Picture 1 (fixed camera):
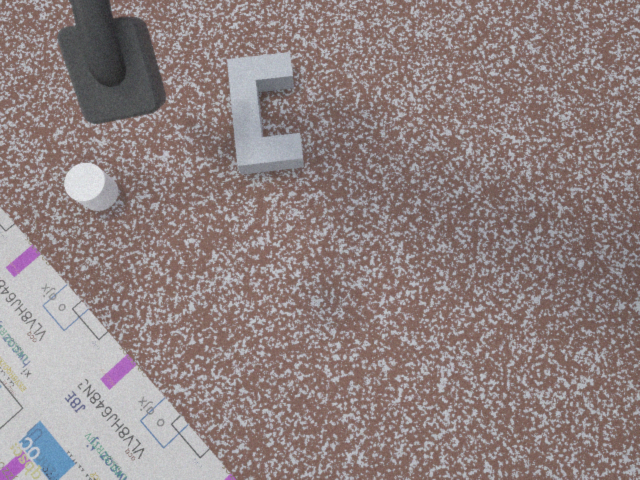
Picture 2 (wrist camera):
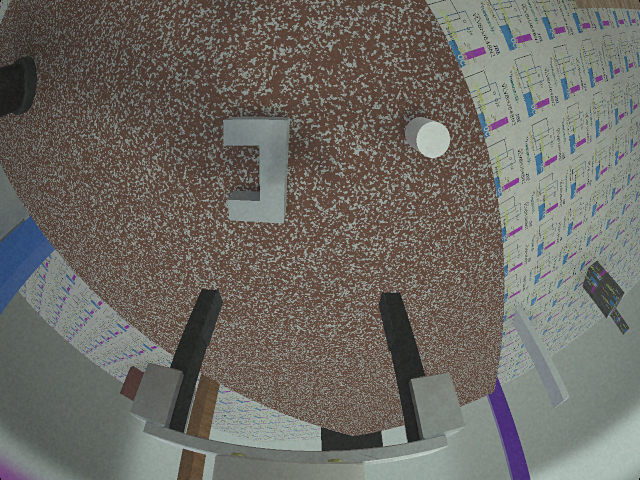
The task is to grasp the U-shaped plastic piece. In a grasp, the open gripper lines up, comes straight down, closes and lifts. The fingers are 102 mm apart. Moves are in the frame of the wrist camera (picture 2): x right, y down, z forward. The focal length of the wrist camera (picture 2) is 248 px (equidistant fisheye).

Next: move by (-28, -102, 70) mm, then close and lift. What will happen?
It's held firmly, and lifts cleanly.
